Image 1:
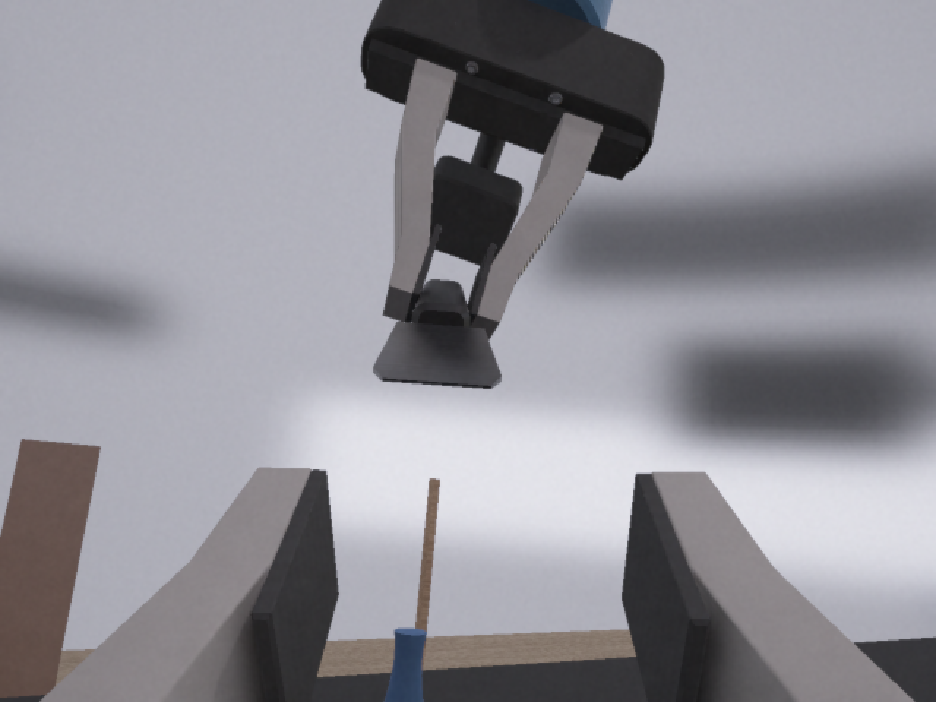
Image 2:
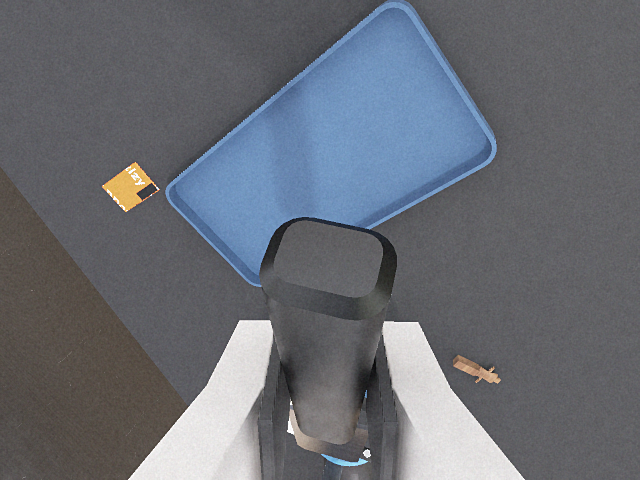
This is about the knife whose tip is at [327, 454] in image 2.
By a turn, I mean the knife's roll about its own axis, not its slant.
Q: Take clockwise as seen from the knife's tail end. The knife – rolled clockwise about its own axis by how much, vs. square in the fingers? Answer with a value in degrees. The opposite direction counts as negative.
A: 14
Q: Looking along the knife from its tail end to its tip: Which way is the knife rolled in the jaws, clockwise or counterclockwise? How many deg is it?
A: Clockwise, 14 degrees
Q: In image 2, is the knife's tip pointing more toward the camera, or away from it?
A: Away
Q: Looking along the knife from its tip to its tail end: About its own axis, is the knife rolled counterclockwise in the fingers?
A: Yes
